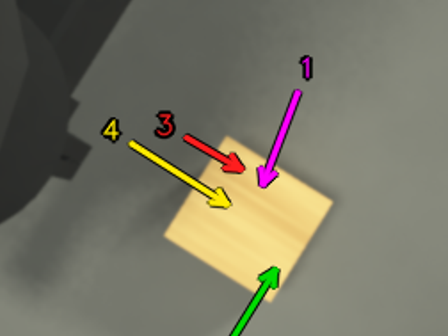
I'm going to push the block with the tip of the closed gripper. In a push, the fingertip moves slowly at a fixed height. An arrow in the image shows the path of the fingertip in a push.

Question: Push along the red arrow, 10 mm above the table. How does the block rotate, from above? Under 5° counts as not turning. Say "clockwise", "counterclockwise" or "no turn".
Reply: clockwise
